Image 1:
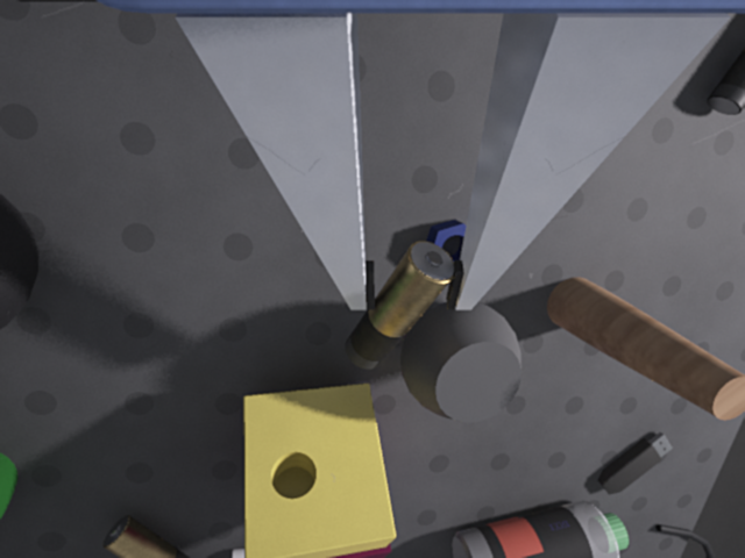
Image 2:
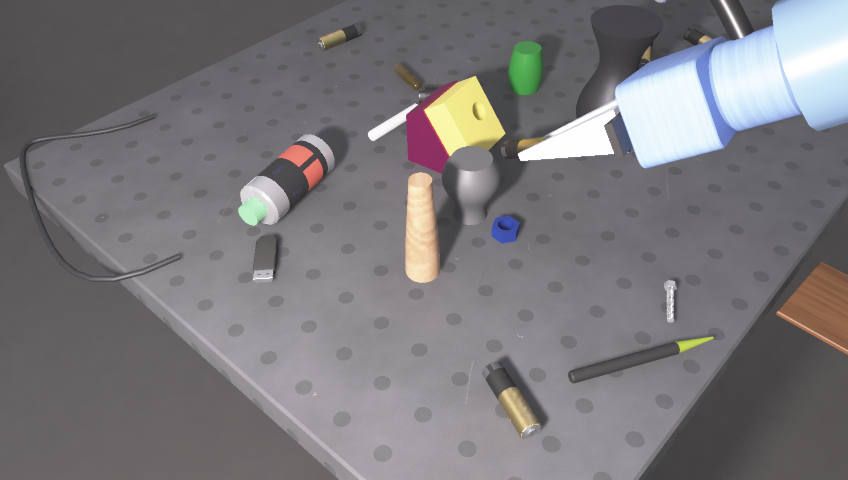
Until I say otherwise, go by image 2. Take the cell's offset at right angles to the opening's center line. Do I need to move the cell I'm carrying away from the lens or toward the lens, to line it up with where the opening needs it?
I need to move it away from the lens.
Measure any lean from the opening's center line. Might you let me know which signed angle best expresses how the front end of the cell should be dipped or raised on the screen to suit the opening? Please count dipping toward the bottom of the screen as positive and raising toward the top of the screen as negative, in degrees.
+4.6°
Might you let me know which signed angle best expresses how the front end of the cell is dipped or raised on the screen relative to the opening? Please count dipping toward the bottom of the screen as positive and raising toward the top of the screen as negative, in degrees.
-4.6°
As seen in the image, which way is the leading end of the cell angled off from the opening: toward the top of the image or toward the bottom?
top
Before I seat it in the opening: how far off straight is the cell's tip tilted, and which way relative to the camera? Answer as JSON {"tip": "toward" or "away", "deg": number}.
{"tip": "away", "deg": 14.2}
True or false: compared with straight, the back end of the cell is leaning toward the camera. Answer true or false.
true
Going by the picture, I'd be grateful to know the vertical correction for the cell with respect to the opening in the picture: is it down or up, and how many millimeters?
Up, 36.4 mm
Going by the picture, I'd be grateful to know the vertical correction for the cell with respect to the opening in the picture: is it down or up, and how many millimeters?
Up, 36.4 mm
